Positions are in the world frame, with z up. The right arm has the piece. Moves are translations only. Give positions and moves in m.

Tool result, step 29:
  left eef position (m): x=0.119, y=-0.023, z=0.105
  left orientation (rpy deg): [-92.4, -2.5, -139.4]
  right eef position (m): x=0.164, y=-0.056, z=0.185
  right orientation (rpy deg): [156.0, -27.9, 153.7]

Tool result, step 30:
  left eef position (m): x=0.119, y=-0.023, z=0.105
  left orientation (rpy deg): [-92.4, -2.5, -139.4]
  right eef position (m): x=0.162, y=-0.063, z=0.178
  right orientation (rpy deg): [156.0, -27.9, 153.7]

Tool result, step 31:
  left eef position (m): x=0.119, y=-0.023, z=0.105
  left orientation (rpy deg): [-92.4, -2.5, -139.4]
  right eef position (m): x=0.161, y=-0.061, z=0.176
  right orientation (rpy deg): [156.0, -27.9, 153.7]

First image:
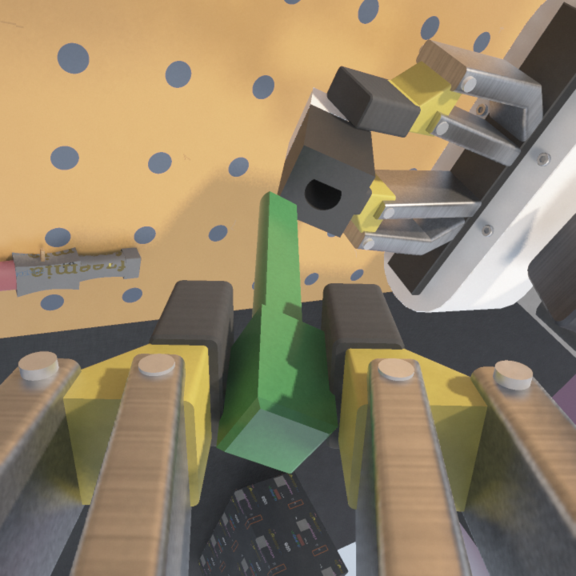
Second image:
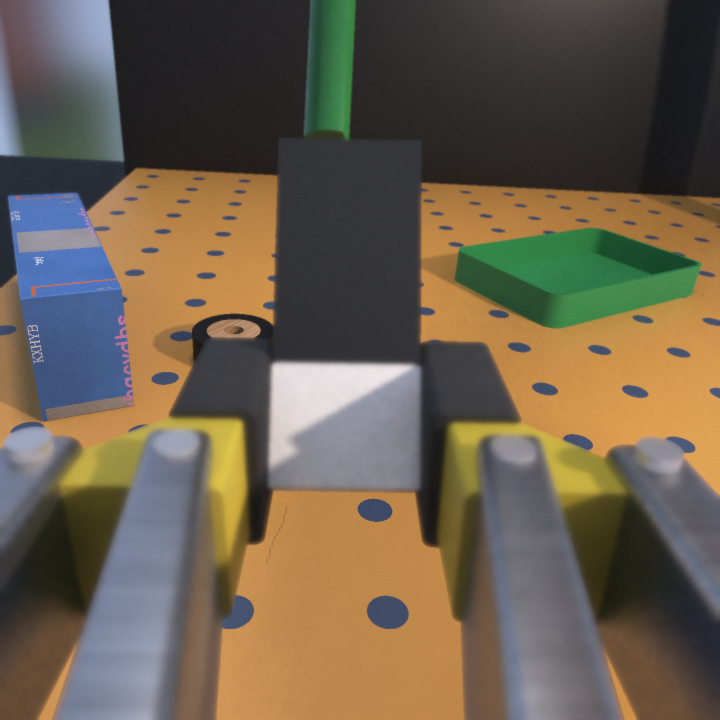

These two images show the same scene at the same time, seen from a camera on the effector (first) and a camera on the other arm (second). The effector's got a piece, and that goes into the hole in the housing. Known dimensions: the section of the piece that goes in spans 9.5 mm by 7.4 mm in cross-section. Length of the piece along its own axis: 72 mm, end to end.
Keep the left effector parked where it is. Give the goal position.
x=0.119, y=-0.023, z=0.105

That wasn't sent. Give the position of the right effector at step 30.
x=0.162, y=-0.063, z=0.178
